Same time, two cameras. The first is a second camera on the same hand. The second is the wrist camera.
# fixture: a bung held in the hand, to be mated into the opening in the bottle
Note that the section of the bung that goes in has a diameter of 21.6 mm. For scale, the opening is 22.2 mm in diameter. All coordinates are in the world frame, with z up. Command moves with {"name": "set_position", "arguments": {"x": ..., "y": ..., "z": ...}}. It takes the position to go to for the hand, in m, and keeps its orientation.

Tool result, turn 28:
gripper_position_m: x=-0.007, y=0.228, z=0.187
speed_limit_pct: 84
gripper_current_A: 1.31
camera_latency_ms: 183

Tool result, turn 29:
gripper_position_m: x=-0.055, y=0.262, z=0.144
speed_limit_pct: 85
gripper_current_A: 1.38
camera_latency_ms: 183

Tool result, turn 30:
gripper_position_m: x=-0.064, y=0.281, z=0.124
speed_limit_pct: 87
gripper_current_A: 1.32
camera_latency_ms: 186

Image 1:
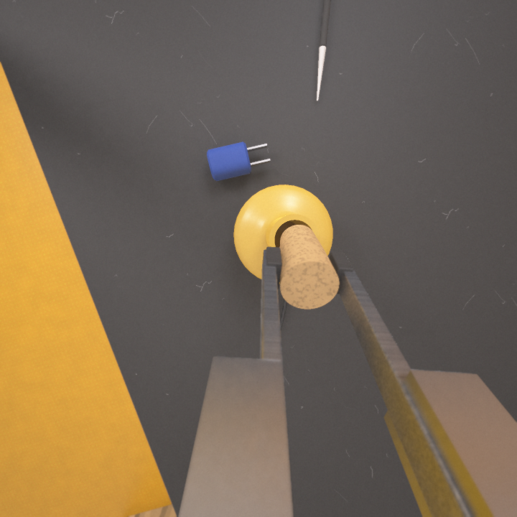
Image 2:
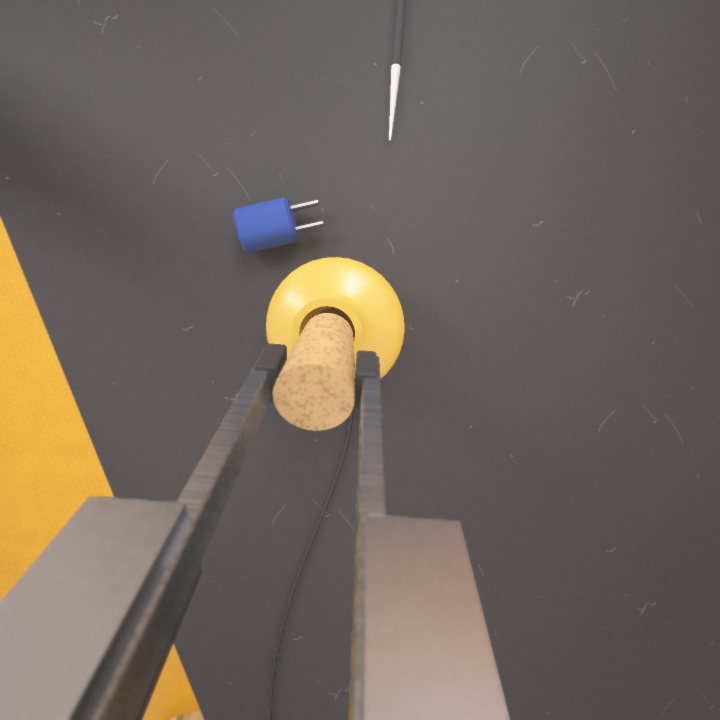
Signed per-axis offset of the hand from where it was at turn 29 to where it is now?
x=-0.009, y=0.019, z=-0.020
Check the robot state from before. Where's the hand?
x=-0.064, y=0.281, z=0.124
